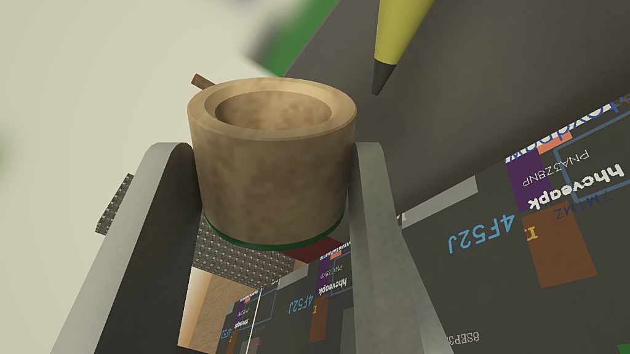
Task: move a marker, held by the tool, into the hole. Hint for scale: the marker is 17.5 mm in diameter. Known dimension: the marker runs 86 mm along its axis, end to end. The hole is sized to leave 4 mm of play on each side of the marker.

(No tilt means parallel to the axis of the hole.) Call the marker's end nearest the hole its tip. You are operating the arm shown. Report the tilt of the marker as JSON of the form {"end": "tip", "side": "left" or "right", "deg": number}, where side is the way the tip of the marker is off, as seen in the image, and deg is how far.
{"end": "tip", "side": "left", "deg": 10}
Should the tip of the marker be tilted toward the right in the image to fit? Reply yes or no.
yes
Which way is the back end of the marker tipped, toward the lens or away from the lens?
Toward the lens
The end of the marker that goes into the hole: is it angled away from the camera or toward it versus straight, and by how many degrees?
Away from the camera, 2°
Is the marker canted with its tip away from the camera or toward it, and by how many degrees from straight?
Tip away from the camera, 2°
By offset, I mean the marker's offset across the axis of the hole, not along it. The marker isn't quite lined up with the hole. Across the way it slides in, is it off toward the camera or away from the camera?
away
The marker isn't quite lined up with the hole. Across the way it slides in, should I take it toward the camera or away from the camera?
toward
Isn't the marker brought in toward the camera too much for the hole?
No
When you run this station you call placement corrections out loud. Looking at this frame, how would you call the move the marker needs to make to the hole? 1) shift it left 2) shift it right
1
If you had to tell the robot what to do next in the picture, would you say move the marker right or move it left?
I'd say move it left.
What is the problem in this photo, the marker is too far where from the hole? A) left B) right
B
